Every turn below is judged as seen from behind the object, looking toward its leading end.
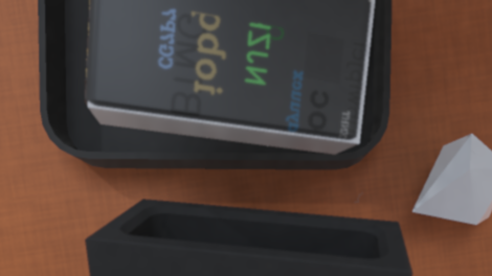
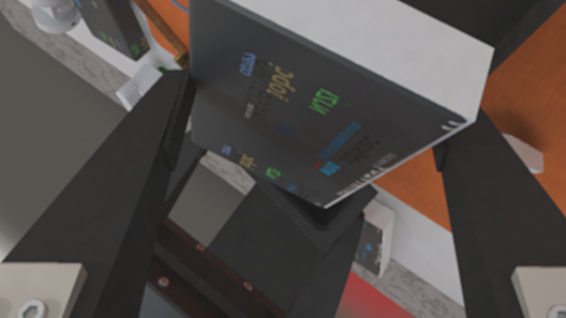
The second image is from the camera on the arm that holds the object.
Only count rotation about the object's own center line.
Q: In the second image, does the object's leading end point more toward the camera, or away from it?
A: away
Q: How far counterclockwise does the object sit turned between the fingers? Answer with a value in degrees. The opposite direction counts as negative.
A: -23
